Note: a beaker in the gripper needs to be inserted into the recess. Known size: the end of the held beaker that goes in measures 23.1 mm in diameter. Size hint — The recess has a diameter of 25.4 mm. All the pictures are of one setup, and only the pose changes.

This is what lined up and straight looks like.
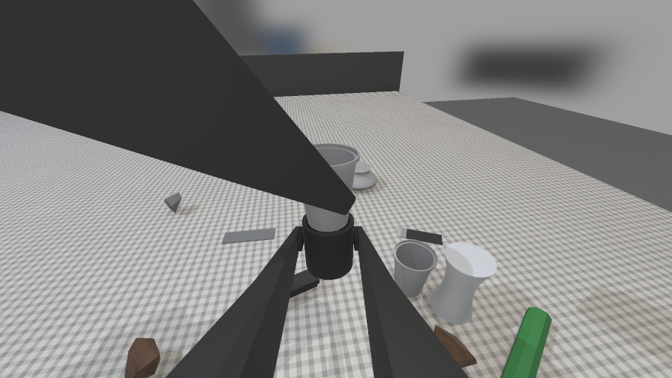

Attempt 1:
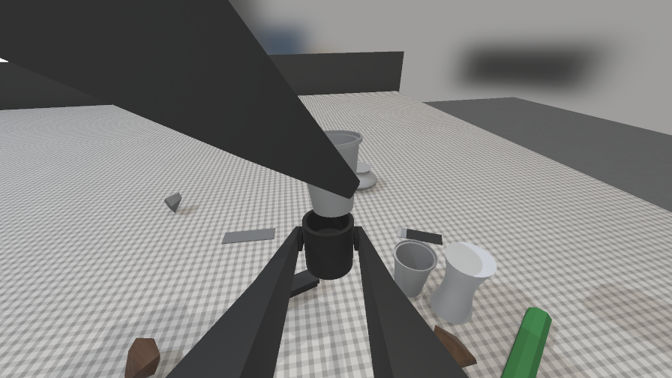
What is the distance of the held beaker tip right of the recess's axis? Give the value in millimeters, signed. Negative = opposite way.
3.2

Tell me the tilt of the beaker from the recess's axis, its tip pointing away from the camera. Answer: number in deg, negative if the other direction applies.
-2.8

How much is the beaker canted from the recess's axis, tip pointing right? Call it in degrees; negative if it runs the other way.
2.3

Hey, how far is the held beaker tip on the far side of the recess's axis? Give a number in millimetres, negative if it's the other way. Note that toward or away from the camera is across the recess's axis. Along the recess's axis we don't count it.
2.9

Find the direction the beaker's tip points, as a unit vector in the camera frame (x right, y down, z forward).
[0.06, 0.89, 0.45]

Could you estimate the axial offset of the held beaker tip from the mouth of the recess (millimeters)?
7.0

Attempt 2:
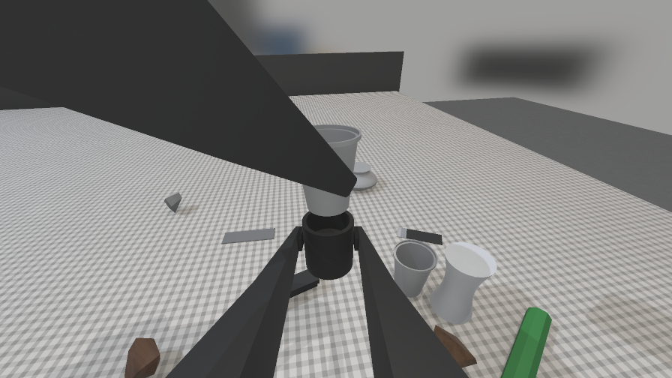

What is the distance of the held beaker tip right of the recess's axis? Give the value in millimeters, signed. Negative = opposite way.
0.4

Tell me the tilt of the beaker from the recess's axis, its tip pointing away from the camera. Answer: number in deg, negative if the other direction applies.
-0.1

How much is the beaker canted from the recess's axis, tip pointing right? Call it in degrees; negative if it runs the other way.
0.1

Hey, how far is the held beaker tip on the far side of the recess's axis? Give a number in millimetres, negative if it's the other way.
-0.8

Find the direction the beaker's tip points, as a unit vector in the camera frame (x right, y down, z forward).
[0.02, 0.87, 0.49]

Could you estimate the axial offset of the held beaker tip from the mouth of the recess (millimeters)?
10.7
